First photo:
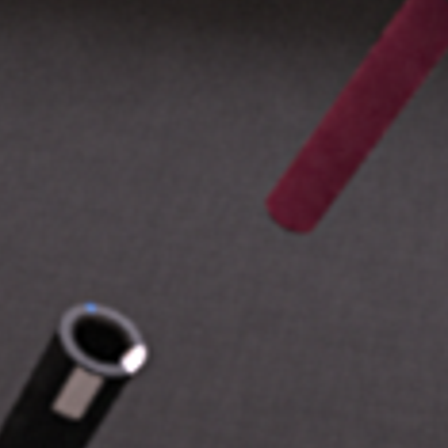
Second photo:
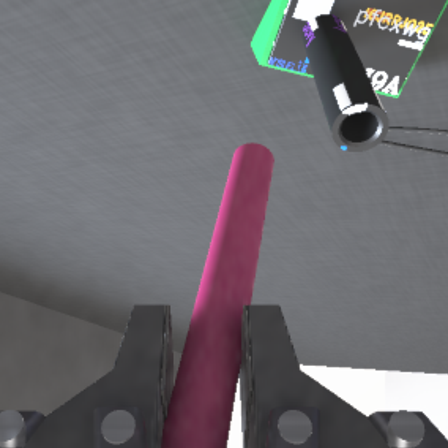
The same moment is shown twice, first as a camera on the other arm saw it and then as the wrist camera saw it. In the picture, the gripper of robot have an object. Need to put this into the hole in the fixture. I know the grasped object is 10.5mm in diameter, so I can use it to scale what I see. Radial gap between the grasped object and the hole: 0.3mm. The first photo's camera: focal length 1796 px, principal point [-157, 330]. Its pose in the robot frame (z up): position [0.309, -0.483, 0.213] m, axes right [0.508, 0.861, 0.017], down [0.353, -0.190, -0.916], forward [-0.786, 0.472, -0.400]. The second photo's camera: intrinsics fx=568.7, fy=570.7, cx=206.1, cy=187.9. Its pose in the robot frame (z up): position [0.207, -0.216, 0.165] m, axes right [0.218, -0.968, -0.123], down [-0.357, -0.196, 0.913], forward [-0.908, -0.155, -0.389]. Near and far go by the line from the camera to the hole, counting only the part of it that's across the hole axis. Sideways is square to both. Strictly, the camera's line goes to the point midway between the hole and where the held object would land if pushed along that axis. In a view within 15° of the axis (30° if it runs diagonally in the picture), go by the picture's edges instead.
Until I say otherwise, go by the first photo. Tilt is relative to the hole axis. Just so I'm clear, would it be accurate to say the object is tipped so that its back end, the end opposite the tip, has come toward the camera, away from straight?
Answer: No

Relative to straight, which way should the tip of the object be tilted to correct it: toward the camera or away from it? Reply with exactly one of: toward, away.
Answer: away

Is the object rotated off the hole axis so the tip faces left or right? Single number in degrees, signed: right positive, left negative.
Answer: -2

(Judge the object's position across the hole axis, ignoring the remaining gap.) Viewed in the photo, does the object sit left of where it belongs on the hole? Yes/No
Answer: No

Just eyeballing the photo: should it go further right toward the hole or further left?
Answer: It should go further left.

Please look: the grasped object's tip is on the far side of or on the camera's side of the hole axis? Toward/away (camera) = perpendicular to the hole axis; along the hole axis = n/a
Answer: far side

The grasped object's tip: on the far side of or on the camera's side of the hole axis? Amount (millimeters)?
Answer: far side, 29.4 mm
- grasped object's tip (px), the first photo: [285, 219]
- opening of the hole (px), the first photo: [102, 339]
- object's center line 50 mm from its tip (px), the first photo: [442, 4]
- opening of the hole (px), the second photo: [360, 128]
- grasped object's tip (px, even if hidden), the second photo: [254, 156]
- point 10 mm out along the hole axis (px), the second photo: [367, 148]
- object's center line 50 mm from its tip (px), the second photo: [221, 310]
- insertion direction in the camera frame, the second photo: [0.00, -0.62, 0.78]
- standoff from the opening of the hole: 23.3 mm
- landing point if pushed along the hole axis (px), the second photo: [249, 109]
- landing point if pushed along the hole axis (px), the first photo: [233, 298]

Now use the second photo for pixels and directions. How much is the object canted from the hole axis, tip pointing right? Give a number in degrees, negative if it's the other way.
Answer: 11

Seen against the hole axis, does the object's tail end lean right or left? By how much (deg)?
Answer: left, 11°

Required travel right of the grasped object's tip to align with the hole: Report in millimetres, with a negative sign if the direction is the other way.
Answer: 29.6
